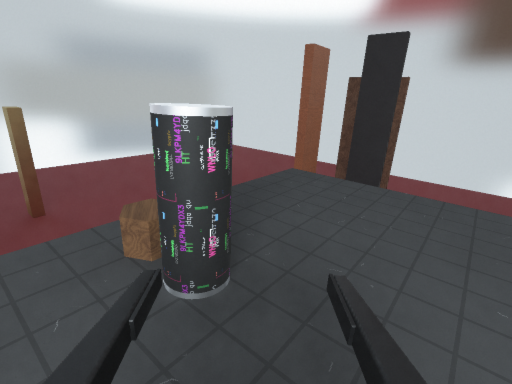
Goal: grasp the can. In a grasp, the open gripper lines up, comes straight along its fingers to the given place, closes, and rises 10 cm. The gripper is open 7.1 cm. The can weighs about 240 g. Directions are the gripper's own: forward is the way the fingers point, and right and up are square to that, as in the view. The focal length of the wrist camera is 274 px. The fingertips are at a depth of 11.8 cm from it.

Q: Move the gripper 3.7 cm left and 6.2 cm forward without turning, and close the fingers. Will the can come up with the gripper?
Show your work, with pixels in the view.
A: Open fingertips: (133, 215) and (245, 219)
Their height above the table: 6.7 cm
Way in: clear.
Between the pads: nothing. They close 0.3 cm short of it.
Answer: No

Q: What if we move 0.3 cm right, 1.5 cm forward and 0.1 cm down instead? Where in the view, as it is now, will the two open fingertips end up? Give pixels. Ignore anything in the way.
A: (177, 258) and (324, 263)

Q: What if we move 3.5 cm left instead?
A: (78, 274) and (246, 279)
